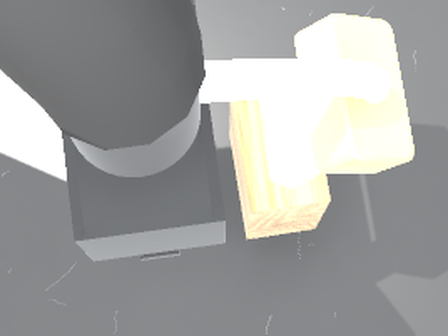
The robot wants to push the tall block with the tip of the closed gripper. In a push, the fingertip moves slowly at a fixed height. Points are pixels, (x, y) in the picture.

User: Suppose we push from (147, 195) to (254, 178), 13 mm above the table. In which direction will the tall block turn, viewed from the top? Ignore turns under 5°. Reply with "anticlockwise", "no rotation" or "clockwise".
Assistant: no rotation

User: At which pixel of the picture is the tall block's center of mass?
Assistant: (275, 164)
